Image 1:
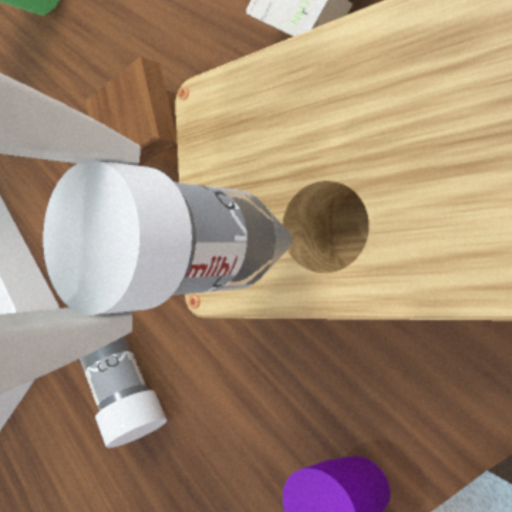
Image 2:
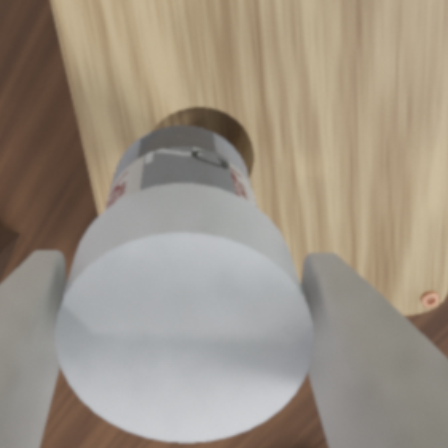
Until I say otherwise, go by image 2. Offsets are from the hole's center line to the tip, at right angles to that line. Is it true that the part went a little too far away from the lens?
No

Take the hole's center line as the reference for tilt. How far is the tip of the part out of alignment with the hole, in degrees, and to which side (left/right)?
1.5 degrees, right

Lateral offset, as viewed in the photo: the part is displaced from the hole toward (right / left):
Left

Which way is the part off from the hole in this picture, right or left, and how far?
Left, 4 mm

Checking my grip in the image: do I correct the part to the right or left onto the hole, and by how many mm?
Right, 4 mm
